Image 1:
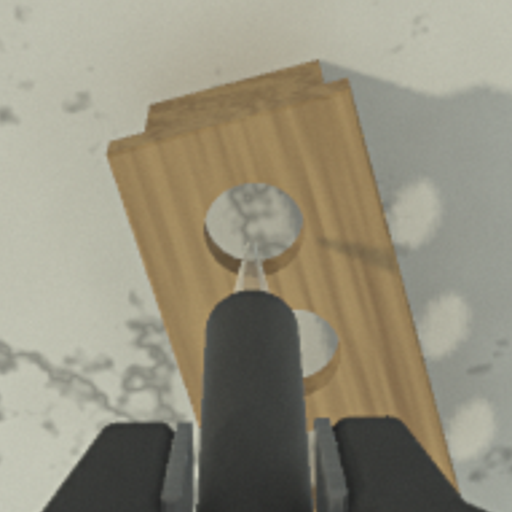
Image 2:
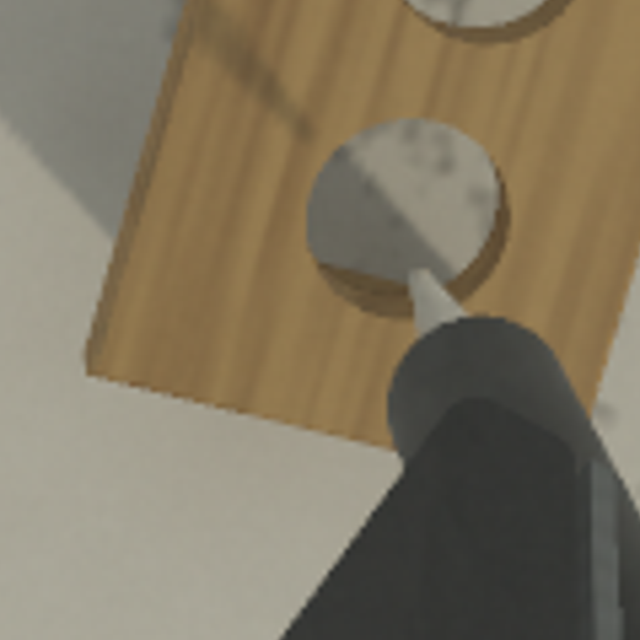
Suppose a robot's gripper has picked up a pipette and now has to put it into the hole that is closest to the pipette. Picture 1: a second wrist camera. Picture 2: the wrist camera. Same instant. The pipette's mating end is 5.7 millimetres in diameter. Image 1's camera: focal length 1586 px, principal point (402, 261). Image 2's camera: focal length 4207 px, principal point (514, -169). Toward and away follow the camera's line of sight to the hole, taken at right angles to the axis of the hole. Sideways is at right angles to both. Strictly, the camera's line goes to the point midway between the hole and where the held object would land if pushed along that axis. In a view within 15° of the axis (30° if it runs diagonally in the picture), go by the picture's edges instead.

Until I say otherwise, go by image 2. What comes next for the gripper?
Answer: It's lined up and straight, so guide it straight in.
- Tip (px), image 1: (250, 245)
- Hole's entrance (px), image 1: (254, 230)
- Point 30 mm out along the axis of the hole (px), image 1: (256, 332)
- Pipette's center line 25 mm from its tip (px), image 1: (252, 331)
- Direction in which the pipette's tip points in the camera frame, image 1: [-0.09, -0.37, 0.92]
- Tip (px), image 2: (420, 277)
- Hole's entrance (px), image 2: (408, 219)
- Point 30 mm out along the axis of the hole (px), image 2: (477, 353)
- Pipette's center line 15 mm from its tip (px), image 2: (452, 349)
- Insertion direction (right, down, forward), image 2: [-0.15, -0.15, 0.98]
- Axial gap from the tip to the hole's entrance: 8.4 mm
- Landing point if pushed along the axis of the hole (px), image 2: (403, 242)
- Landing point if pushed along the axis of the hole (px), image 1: (250, 220)

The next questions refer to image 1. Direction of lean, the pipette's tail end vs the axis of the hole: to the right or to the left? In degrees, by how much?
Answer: 0 degrees
